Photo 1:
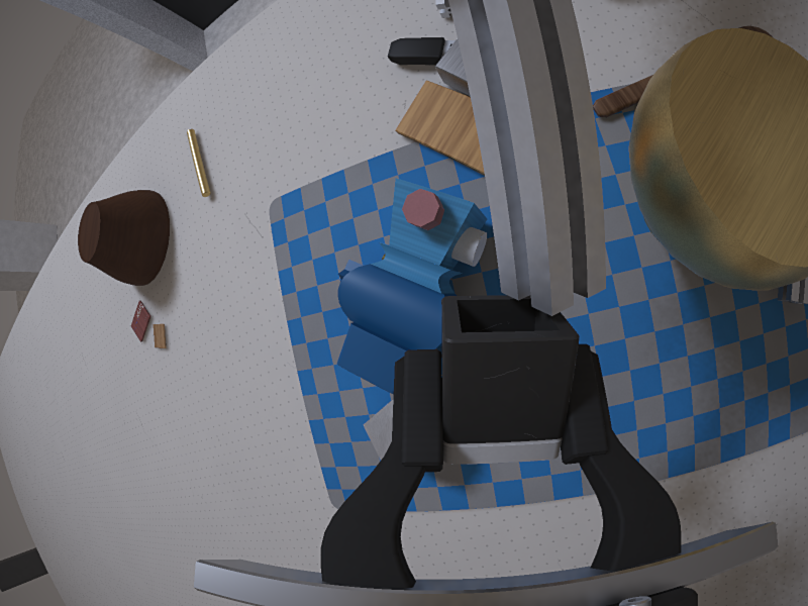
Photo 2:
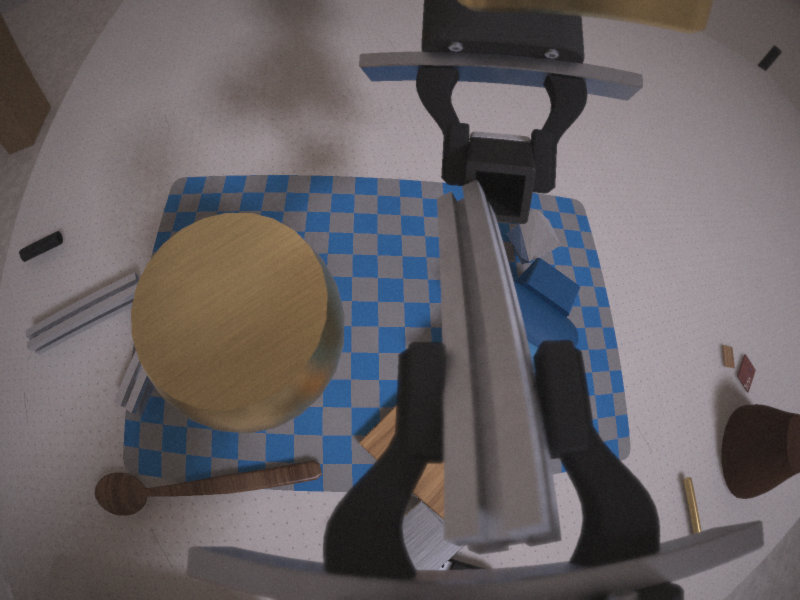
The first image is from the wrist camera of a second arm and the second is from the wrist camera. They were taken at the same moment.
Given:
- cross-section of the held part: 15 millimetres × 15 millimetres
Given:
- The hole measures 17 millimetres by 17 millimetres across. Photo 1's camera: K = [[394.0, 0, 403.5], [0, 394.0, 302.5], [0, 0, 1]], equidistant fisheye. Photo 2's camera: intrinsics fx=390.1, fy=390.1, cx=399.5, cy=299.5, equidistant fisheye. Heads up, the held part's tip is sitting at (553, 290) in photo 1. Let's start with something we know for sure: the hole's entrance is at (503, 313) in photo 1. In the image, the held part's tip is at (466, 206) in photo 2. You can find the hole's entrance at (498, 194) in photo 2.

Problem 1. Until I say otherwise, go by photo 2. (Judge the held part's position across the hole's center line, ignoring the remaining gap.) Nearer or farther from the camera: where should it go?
nearer
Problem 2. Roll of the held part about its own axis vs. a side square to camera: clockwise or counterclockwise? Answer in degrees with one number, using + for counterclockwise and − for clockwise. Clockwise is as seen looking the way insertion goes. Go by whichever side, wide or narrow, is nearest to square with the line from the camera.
17
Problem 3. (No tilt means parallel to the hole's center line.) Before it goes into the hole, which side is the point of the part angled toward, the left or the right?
It's angled toward the left.
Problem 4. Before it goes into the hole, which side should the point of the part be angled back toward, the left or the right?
It should be angled back toward the right.
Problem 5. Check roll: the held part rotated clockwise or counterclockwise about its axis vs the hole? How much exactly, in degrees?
Counterclockwise, 28 deg
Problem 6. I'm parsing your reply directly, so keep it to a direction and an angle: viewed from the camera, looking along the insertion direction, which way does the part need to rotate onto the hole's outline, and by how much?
clockwise 28°
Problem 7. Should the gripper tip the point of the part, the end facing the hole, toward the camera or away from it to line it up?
Toward the camera
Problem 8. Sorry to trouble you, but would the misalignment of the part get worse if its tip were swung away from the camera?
Yes
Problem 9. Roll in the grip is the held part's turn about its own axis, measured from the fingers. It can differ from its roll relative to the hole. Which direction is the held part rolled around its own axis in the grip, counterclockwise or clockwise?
Counterclockwise
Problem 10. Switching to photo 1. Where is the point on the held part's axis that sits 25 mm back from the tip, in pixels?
(541, 162)
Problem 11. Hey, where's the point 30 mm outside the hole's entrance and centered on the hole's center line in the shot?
(505, 148)
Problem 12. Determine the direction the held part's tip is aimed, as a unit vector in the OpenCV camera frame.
[0.21, 0.89, 0.40]
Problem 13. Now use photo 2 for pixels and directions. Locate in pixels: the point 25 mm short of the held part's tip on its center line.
(473, 247)
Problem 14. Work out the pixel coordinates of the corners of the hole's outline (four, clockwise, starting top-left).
(474, 170), (526, 175), (519, 217), (472, 212)
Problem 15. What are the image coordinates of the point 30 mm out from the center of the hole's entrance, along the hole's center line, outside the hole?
(497, 250)
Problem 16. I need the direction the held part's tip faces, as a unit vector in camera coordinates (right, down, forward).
[0.06, -0.67, 0.74]
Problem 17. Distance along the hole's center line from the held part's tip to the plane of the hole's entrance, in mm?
3.2 mm
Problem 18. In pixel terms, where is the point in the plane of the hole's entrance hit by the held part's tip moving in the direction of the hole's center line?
(467, 201)
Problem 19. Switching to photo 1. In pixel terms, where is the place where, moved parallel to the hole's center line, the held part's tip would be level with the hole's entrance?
(552, 305)
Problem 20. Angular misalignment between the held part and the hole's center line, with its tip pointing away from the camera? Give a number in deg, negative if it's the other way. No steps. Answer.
8
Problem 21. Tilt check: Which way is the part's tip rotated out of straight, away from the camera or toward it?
The tip is rotated 8° away from the camera.
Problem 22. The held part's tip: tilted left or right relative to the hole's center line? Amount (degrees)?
Right, 7 deg
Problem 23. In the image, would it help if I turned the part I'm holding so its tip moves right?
No
